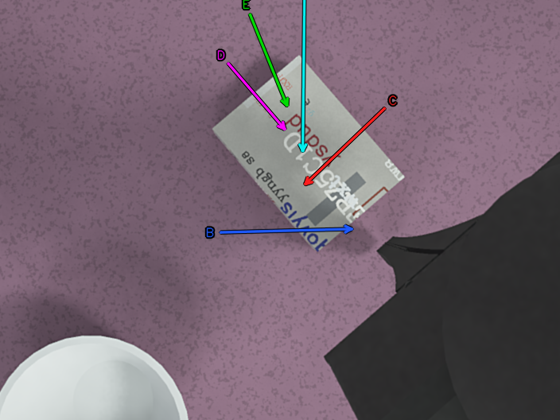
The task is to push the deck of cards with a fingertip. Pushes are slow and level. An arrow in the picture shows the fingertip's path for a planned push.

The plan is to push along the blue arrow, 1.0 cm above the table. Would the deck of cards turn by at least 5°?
Yes.
